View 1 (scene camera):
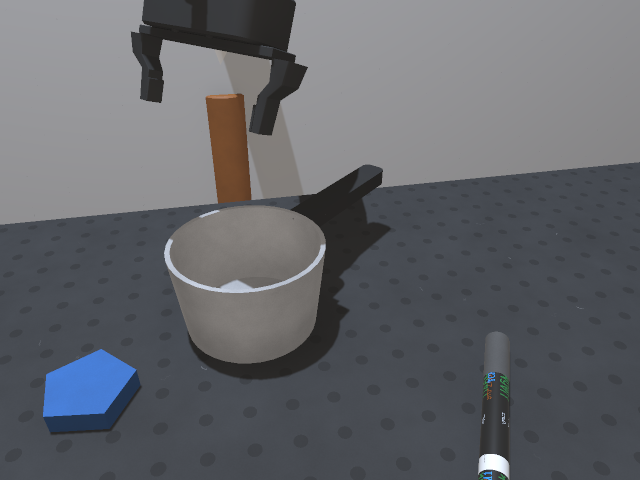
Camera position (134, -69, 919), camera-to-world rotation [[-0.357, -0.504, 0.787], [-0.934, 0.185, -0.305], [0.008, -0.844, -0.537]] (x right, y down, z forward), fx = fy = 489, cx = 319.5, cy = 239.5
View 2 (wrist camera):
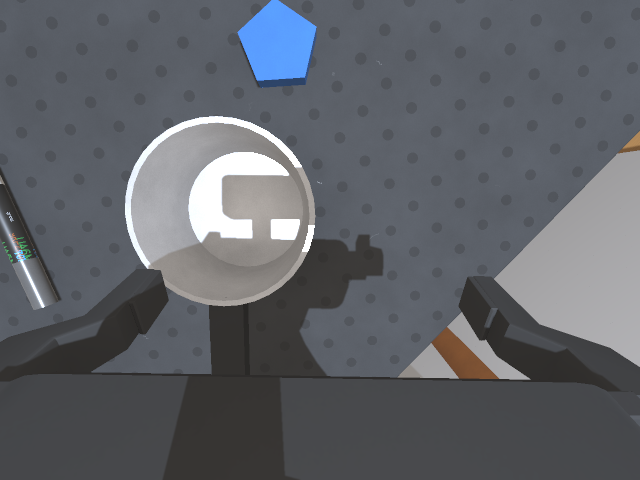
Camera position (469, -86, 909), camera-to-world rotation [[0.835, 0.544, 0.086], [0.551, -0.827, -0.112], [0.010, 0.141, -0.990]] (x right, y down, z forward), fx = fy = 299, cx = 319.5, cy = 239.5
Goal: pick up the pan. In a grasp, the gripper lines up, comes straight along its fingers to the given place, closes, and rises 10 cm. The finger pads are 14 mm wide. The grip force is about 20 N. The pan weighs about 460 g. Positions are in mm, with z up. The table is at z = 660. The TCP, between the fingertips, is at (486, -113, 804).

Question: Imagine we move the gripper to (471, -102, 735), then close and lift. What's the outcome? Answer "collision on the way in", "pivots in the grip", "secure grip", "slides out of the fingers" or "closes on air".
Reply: closes on air

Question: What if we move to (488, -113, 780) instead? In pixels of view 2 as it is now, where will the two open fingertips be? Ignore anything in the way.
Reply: (196, 270) and (438, 276)

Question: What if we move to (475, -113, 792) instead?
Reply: (157, 261) and (425, 266)

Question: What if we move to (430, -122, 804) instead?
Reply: (9, 218) and (319, 225)

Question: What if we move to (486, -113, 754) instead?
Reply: (213, 257) and (416, 261)
